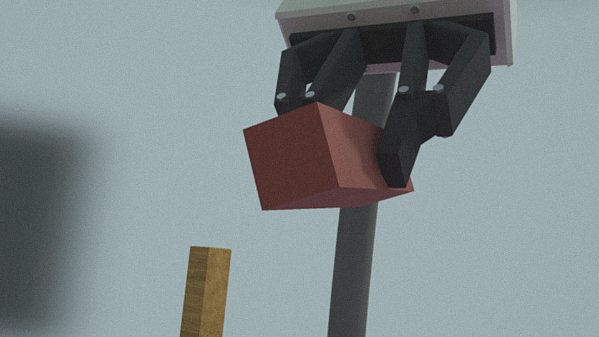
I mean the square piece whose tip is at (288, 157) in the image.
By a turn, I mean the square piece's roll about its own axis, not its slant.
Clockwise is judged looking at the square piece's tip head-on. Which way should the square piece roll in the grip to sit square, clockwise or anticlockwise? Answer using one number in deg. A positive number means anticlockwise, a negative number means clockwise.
-17.0

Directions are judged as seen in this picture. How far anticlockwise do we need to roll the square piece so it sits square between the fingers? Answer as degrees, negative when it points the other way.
-17.0

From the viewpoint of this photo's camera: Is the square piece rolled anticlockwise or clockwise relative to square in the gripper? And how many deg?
Anticlockwise, 17.0°

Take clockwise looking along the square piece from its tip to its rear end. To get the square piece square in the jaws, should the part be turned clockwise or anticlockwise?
Clockwise
